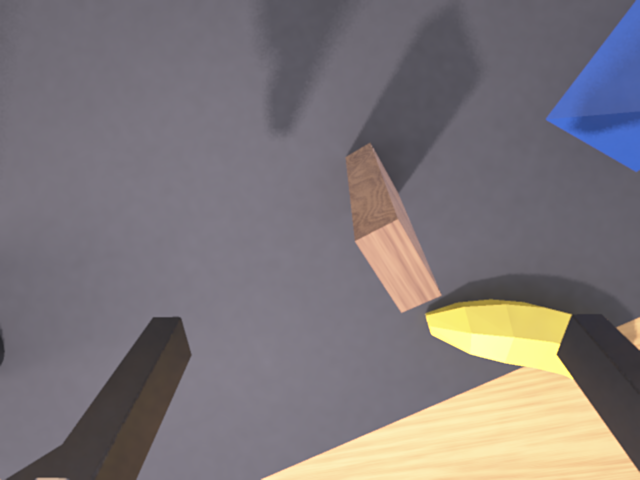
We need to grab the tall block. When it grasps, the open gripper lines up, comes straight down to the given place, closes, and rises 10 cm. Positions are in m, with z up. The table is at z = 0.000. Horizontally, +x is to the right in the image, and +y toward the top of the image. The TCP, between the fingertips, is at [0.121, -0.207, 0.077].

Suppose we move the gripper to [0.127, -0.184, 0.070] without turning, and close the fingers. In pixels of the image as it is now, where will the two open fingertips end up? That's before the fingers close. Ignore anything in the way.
[201, 258] and [600, 253]

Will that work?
Yes

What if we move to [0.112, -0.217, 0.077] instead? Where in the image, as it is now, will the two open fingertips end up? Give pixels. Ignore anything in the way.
[164, 360] and [522, 360]

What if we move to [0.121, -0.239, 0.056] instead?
[220, 359] and [504, 359]
